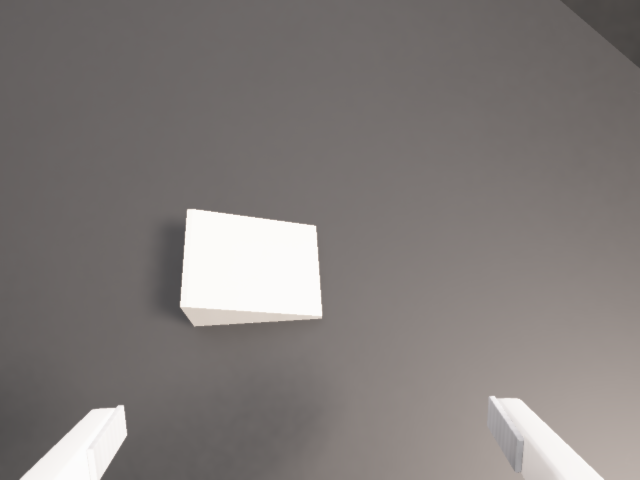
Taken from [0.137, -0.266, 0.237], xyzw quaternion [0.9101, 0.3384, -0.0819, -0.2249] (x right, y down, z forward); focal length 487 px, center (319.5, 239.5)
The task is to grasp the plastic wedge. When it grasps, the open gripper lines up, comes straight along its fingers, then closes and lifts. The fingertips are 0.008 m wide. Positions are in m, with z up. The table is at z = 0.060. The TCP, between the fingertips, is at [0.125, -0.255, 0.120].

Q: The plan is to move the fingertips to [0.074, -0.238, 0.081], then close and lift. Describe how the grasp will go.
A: It slips out of the fingers as they lift.

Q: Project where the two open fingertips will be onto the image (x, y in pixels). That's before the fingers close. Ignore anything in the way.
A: [110, 292] and [352, 287]

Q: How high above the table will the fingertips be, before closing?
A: 0.021 m
